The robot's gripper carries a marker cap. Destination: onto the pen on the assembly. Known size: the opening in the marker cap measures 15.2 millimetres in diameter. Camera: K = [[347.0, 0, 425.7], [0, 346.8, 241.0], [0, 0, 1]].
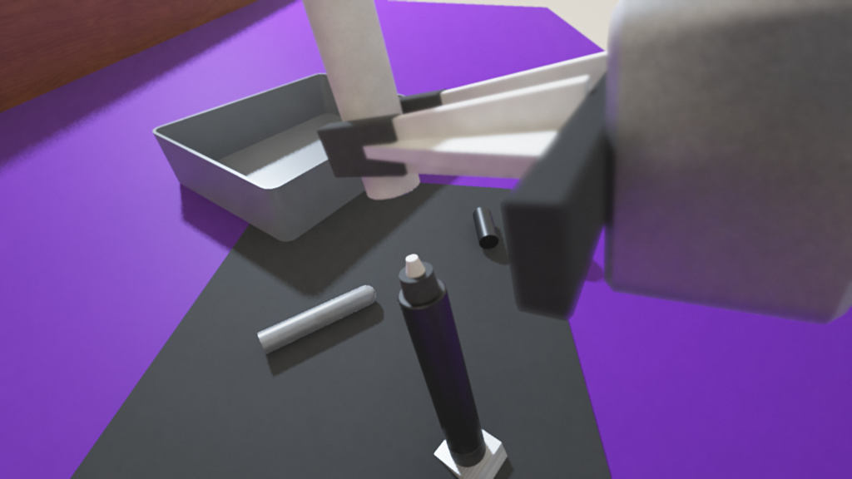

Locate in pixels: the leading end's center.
x=393, y=188

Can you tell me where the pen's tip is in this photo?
x=411, y=257

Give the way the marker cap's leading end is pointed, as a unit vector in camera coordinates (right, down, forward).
[0.23, 0.85, 0.47]

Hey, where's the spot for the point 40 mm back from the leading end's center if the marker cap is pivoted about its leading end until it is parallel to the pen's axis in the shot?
x=353, y=47

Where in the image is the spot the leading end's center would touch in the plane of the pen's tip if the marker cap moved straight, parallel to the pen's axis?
x=414, y=261

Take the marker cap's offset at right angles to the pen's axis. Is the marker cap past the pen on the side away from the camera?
No

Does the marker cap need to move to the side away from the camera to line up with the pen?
Yes

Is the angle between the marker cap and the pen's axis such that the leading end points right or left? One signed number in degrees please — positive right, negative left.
0.3

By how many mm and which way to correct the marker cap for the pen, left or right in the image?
0.8 mm left

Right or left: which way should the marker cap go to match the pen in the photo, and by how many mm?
Left, 0.8 mm
